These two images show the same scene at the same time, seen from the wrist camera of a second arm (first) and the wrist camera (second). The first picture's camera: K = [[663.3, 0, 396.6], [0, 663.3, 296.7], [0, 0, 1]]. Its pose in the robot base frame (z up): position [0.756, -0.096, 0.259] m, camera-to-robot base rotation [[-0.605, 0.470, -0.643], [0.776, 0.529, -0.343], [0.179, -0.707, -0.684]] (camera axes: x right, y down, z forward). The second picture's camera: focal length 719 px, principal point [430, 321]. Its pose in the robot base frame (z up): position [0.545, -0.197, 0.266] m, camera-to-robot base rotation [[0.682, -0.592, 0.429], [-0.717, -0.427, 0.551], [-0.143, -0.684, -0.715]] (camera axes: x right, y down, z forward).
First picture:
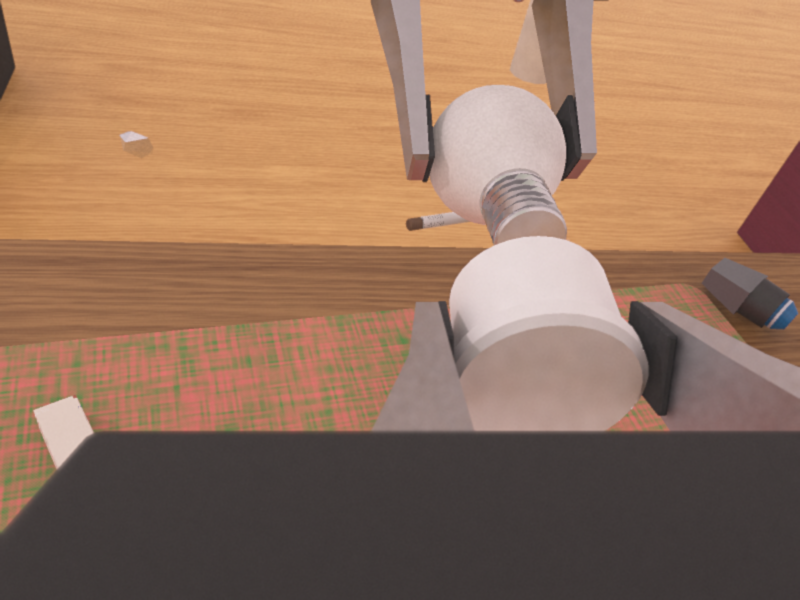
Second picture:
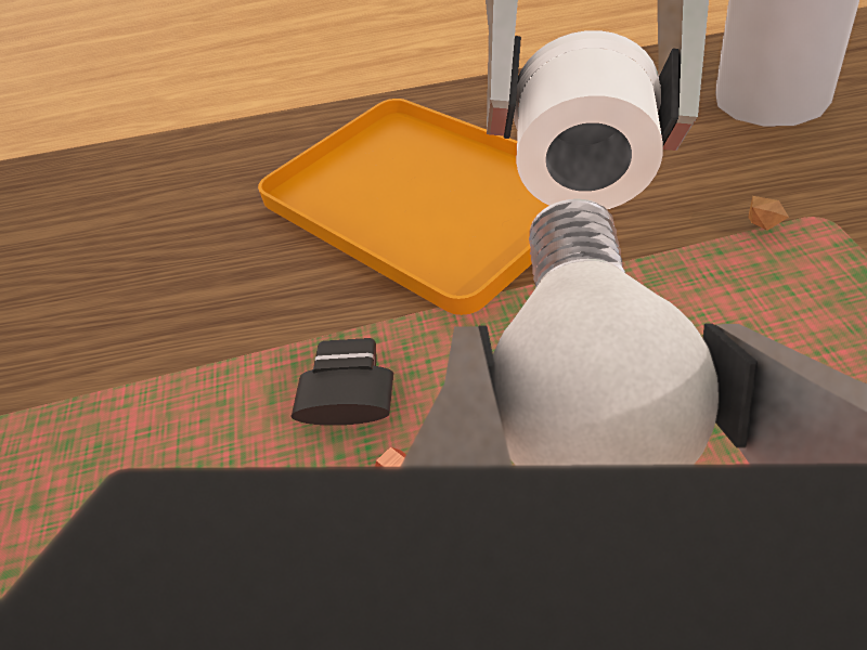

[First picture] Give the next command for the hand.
Swing the held bulb's rear end 6° right, pivoting on its leading end. Move the held bulb 3.6 mm left and 2.1 mm to the near side. Then slide it straight in.
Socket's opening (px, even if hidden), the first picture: [527, 300]
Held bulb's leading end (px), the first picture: [531, 239]
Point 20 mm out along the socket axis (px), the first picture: [514, 240]
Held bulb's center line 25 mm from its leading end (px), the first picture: [506, 182]
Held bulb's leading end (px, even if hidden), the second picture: [570, 228]
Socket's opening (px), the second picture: [588, 158]
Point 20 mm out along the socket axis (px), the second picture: [591, 221]
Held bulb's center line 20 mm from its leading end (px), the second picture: [583, 305]
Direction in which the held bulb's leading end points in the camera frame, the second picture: [0.00, -0.78, 0.63]
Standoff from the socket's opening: 21.7 mm
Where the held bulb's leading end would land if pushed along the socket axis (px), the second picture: [568, 160]
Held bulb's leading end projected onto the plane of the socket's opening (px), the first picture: [547, 303]
